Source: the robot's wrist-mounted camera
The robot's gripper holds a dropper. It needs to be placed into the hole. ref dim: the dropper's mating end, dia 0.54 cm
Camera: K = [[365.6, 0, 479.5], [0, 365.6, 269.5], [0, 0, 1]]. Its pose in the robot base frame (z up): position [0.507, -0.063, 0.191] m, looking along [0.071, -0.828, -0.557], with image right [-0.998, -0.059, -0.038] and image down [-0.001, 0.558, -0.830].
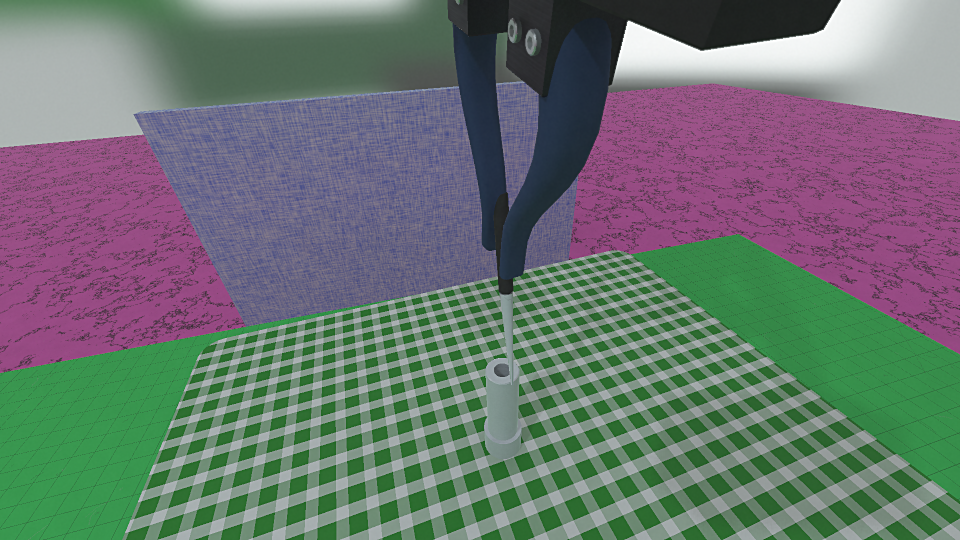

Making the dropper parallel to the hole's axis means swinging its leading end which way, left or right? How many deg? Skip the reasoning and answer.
Left, 3.6°

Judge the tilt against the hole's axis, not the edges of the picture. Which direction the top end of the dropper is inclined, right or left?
It is inclined to the left.

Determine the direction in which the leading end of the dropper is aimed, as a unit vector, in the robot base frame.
[-0.06, 0.28, -0.96]

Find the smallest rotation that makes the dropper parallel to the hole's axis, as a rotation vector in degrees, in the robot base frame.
[-16, -4, 0]

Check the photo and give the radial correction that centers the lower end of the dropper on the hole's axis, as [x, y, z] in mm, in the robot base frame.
[4.3, -9.5, 0.0]

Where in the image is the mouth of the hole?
(502, 370)

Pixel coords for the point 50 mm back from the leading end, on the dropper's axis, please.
(505, 276)

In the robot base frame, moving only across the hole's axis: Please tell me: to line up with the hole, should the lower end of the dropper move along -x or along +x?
+x

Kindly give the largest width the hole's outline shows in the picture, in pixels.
18 px

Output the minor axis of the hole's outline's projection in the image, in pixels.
14 px

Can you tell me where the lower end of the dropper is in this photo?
(512, 384)

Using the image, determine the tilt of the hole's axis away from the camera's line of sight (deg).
40.8°

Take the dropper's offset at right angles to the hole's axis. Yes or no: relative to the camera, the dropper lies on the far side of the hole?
No

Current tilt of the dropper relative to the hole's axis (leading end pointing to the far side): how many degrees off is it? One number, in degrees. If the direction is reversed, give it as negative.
-16.2

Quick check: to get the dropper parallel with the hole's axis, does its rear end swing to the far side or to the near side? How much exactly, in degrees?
Near side, 16.2°

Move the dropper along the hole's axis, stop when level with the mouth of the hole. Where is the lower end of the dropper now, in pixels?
(512, 387)
